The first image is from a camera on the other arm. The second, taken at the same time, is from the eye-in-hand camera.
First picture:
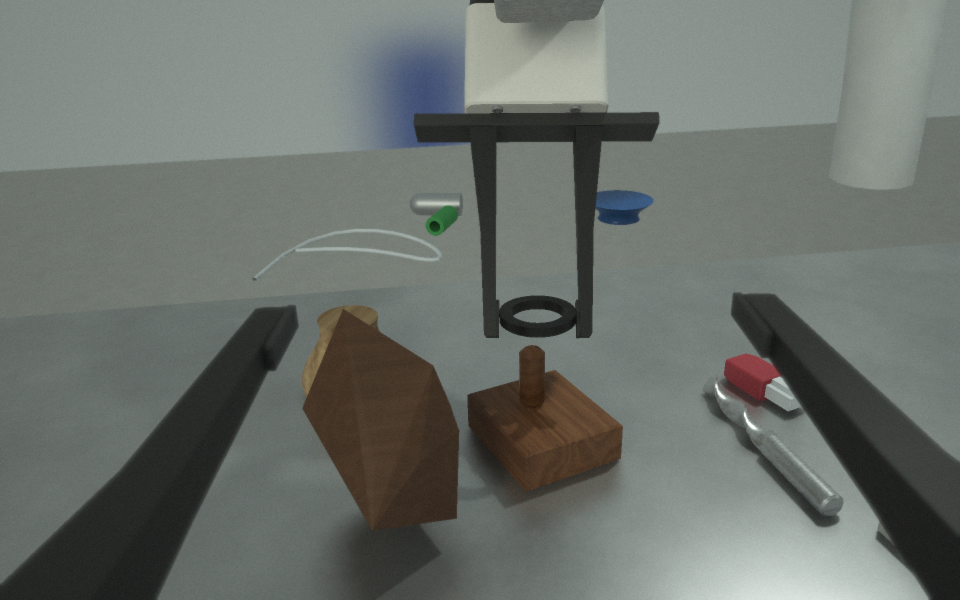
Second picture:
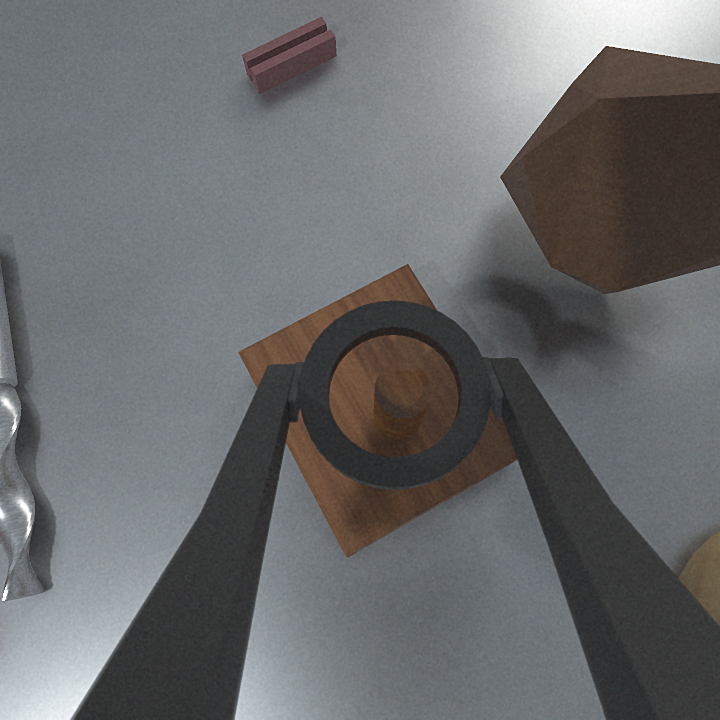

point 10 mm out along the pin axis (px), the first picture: [532, 328]
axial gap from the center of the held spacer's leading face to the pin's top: 0.0114 m
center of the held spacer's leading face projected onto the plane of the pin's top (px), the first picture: [537, 344]

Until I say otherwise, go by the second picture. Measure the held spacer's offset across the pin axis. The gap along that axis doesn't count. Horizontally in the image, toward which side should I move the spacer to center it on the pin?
The right.

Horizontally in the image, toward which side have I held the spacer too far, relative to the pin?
The left.
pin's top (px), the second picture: [403, 387]
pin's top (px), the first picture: [532, 349]
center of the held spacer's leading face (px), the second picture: [393, 396]

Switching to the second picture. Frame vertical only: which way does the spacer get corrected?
Toward the top

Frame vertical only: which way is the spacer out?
Toward the bottom
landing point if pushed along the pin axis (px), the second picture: [391, 410]
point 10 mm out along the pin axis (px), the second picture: [406, 373]
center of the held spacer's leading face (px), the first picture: [537, 320]
